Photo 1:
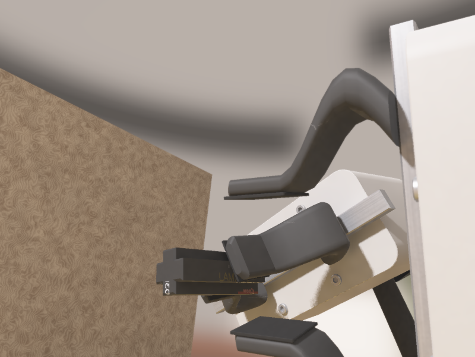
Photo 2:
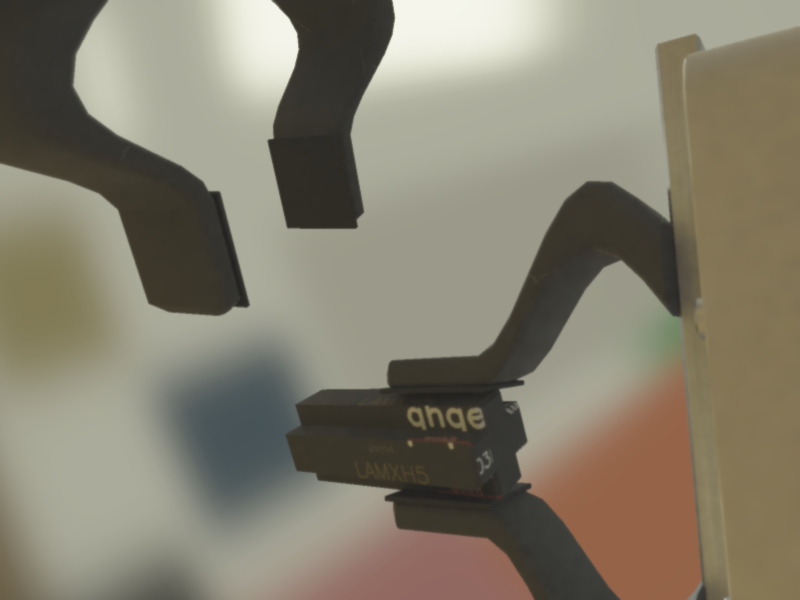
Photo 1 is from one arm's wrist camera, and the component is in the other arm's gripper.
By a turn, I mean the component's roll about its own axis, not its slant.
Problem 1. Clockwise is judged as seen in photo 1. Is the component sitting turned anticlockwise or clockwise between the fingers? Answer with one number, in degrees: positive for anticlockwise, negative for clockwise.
-18.6
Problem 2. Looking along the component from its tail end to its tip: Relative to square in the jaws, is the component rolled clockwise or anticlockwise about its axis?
anticlockwise
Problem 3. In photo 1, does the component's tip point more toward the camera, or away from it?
toward
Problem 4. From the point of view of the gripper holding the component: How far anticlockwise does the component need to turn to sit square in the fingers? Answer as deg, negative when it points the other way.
-18.6
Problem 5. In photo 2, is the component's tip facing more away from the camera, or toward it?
away
